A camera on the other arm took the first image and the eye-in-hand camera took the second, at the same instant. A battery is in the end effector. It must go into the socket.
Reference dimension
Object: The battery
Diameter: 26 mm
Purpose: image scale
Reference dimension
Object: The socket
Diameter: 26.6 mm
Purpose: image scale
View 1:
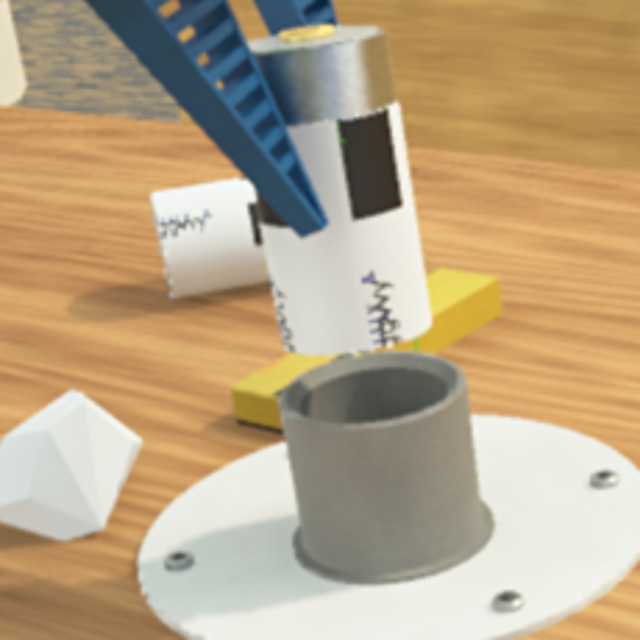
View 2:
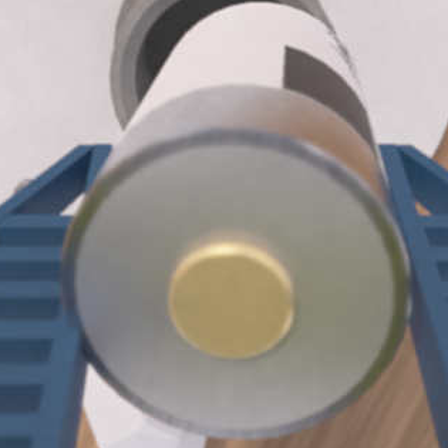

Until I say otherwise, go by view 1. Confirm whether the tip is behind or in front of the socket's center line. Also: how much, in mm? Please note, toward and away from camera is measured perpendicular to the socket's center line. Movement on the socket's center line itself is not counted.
in front, 3.6 mm

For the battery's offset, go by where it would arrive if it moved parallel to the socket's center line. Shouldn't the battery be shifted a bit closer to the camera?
No

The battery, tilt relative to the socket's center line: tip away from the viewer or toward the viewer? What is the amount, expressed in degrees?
toward, 7°

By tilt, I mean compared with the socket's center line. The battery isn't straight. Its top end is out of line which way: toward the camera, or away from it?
away

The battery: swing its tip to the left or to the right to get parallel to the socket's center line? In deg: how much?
left, 1°
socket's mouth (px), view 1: (372,387)
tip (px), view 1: (357,334)
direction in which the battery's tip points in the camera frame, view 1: [0.12, 0.92, 0.38]
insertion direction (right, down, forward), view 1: [0.09, 0.86, 0.49]
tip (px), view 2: (260,102)
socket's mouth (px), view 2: (227,81)
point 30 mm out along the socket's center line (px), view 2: (237,140)
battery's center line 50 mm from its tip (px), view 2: (231,296)
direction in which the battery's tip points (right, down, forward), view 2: [0.10, -0.33, 0.94]
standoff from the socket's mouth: 11.6 mm
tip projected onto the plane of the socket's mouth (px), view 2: (254,83)
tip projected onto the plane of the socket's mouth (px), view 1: (366,396)
